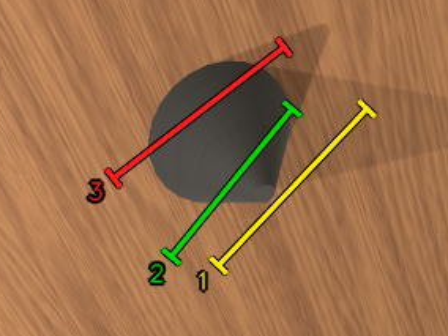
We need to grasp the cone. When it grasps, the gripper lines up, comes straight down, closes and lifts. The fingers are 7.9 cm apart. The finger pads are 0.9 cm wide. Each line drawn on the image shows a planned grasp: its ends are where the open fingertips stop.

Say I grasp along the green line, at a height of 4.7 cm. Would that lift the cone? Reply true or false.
true
